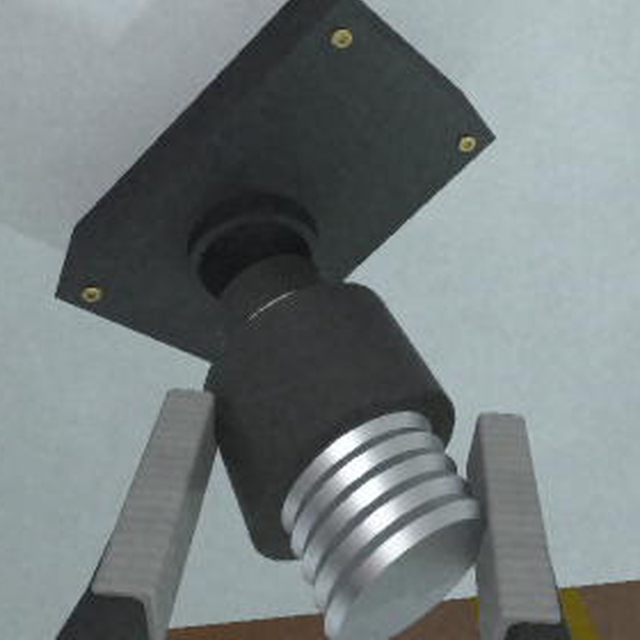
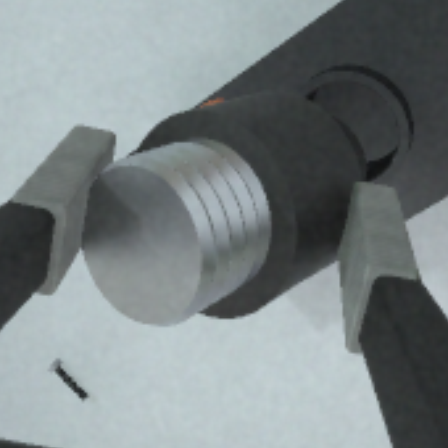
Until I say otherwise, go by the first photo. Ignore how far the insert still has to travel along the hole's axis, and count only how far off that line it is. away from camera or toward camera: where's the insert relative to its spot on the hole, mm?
toward camera, 3 mm
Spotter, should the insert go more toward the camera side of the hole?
No
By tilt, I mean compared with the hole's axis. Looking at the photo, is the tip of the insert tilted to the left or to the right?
To the left.
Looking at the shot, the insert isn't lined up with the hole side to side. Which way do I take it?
Left
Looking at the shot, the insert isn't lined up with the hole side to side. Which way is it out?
Right
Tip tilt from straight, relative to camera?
2° toward the camera.
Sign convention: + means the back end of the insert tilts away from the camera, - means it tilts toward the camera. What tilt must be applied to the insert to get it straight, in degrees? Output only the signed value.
-2
